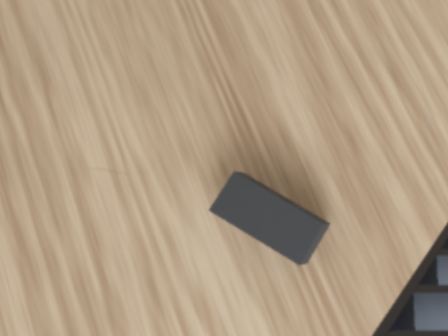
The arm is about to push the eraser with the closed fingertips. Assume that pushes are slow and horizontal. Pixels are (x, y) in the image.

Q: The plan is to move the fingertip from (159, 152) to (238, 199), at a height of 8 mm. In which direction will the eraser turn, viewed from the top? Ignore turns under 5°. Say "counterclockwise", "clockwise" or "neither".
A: neither
